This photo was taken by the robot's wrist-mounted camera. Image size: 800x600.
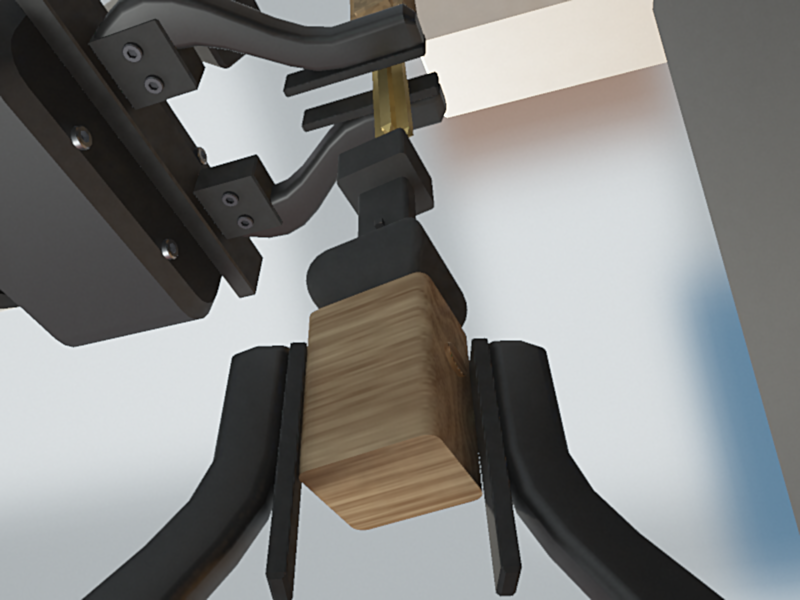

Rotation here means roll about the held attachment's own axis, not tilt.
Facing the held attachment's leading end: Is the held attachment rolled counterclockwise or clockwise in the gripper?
clockwise
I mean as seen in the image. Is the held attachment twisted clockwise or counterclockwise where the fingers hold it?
counterclockwise
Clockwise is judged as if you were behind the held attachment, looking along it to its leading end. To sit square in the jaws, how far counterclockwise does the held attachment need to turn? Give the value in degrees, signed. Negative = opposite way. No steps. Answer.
-26
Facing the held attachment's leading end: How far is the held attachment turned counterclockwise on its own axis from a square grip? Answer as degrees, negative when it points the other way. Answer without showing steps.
-26
